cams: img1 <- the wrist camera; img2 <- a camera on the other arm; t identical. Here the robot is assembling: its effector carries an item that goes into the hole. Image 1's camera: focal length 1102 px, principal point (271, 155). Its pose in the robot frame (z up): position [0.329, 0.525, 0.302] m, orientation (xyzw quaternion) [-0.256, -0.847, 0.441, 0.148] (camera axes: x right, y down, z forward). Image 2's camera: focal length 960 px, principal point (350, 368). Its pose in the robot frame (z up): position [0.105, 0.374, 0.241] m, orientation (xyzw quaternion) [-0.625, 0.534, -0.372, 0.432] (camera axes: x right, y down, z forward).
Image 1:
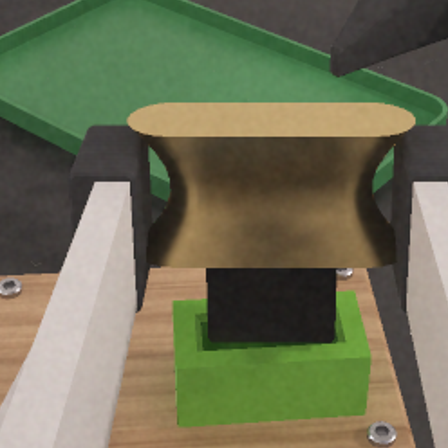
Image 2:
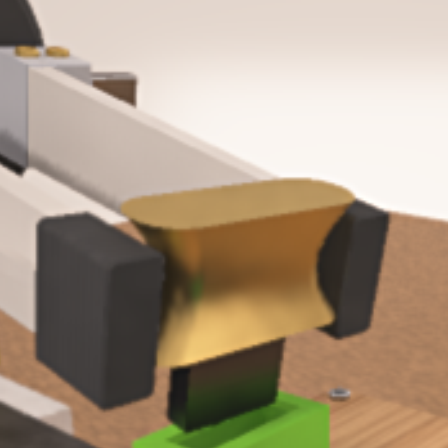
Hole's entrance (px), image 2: (235, 422)
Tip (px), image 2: (222, 412)
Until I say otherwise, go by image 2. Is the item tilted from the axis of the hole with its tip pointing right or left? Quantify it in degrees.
8 degrees left
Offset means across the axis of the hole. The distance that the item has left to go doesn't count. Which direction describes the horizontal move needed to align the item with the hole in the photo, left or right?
Right
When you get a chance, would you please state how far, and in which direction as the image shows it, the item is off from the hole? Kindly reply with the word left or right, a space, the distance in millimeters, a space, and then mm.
left 2.1 mm
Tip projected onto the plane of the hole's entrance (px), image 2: (223, 418)
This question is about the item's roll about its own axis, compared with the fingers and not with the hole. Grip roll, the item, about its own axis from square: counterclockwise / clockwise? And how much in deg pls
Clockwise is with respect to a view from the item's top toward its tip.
0 degrees
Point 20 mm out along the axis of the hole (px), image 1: (272, 234)
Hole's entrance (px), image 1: (269, 328)
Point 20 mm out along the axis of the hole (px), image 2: (230, 310)
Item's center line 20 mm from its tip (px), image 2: (234, 306)
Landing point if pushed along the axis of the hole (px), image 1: (271, 340)
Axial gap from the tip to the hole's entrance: 1.2 mm
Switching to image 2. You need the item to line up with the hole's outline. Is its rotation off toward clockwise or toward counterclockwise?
It's off toward clockwise.
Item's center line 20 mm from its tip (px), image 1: (271, 226)
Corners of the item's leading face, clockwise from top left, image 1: (212, 326), (330, 326), (331, 342), (211, 342)
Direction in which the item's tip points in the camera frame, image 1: [0.00, 0.92, 0.40]
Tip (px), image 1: (271, 334)
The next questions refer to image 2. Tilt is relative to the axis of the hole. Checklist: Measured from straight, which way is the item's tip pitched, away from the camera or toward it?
The tip is pitched 8° away from the camera.
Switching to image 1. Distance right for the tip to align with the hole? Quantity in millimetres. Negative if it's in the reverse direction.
-0.4
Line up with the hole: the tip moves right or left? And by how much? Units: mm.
0.4 mm left
